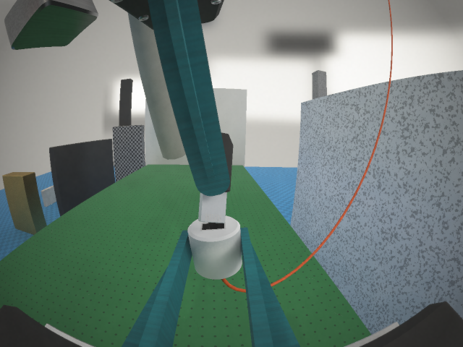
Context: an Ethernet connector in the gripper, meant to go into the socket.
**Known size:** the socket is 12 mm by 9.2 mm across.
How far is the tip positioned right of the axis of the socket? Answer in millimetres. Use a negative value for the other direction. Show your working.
Tip at (211, 222), socket at (213, 226)
Gap along the axis ≈ 7.9 mm
Pushed straight in, it lands at (212, 235)
Its miss has a component of 1.4 px left
Scale that way ≈ 1.92 px/mm
Offset = 1.4 / 1.92 = 0.7 mm
Answer: -0.7

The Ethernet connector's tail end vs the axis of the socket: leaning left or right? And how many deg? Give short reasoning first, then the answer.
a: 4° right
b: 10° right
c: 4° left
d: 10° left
Tip at (211, 222)
10 mm back along its center line: (212, 201)
If it were straight, that would be at (209, 202)
The difference has a component of 3.8 px right
At about 2.12 px/mm, that's 3.8 / 2.12 = 1.8 mm
Its tail end leans asin(1.8 / 10) = 10° that way, so its tip points left
Answer: b

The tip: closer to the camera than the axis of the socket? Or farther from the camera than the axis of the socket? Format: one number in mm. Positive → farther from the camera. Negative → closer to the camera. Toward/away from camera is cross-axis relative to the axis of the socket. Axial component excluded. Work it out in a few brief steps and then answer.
Tip at (211, 222), socket at (213, 226)
Gap along the axis ≈ 7.9 mm
Pushed straight in, it lands at (212, 235)
Its miss has a component of 9.7 px closer to the camera
Scale that way ≈ 0.95 px/mm
Offset = 9.7 / 0.95 = 10.2 mm
Answer: -10.2

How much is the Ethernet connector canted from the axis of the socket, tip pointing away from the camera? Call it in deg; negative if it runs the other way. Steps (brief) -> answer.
Tip at (211, 222)
10 mm back along its center line: (212, 201)
If it were straight, that would be at (209, 202)
The difference has a component of 3.0 px farther from the camera
At about 0.77 px/mm, that's 3.0 / 0.77 = 3.9 mm
Its tail end leans asin(3.9 / 10) = 23° that way, so its tip points closer to the camera
Answer: -23

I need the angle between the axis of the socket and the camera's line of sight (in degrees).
62

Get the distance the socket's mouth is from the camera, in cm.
10.6 cm
